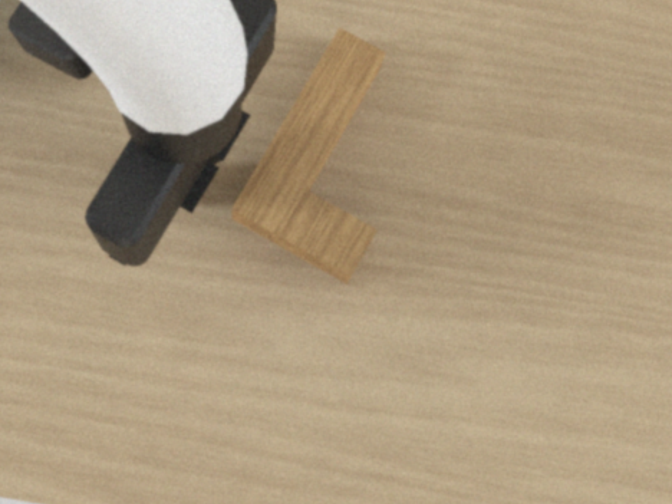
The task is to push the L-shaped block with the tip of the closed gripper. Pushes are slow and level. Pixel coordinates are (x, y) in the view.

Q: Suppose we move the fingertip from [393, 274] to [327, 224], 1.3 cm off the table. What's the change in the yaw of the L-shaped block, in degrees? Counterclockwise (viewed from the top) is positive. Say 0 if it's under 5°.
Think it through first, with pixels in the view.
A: In the view, it goes mostly left.
The center of mass is at [313, 163].
The push's line passes below the center of mass.
Pushing left, below the center of mass, turns it clockwise.
Answer: -8
